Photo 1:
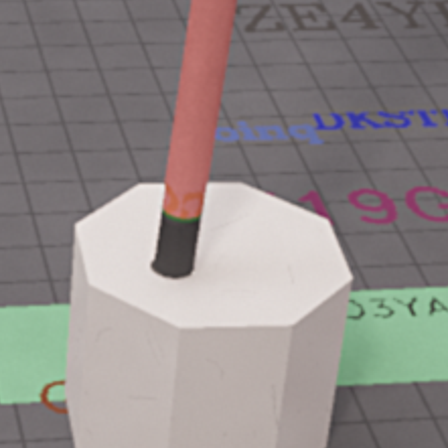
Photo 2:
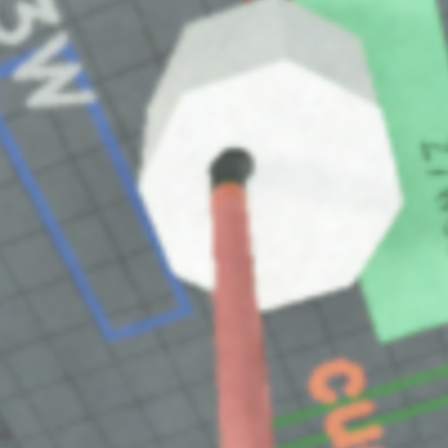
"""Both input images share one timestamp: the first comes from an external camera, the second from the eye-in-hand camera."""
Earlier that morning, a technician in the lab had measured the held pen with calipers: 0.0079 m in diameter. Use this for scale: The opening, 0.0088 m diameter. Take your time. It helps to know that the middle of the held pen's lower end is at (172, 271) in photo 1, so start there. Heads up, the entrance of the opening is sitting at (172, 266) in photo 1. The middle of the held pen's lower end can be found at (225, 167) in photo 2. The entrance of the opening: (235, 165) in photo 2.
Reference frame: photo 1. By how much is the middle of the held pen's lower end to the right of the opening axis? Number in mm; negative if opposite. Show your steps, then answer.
Leading end at (172, 271), opening at (172, 266)
Gap along the axis ≈ 0.3 mm
Pushed straight in, it lands at (172, 272)
Its miss has a component of 0.9 px to the right
Scale that way ≈ 5.2 px/mm
Offset = 0.9 / 5.2 = 0.2 mm
So: 0.2

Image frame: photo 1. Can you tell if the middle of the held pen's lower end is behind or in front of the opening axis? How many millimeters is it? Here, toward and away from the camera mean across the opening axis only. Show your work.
Photo 1: leading end at (172, 271), opening at (172, 266)
Photo 2: leading end at (225, 167), opening at (235, 165)
Let g be the gap along the axis, d the offset away from photo 1's camera, and s the offset to the right in photo 1
s ≈ 0.2 mm
In photo 1 it looks -0.8 mm out along the axis: 0.84 g + 0.54 d = -0.8
In photo 2 it looks -1.9 mm across the axis (right is positive): 1.0 d + 0.07 s = -1.9
Solving: g = 0.3 mm, d = -1.9 mm
So: In front, 1.9 mm

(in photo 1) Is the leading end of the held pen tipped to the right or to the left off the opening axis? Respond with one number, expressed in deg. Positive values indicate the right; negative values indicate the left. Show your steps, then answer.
Leading end at (172, 271)
50 mm back along its center line: (208, 35)
If it were straight, that would be at (195, 37)
The difference has a component of 13.0 px to the right
At about 5.6 px/mm, that's 13.0 / 5.6 = 2.3 mm
Its back end leans asin(2.3 / 50) = 3° that way, so its leading end points to the left
So: -3

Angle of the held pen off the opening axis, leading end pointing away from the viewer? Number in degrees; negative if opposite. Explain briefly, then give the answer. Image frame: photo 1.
If it were straight, the held pen would be seen about 57° from end-on
It's seen about 58° from end-on
Its back end leans 58 - 57 = 1° away from the viewer, so its leading end points toward the viewer
So: -1
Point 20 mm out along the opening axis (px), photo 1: (181, 177)
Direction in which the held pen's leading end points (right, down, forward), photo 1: [-0.10, 0.84, 0.53]
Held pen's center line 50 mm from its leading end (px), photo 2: (236, 302)
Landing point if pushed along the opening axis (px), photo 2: (225, 166)

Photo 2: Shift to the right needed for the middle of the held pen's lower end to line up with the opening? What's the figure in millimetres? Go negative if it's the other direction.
1.9

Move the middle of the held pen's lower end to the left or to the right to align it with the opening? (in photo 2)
Right
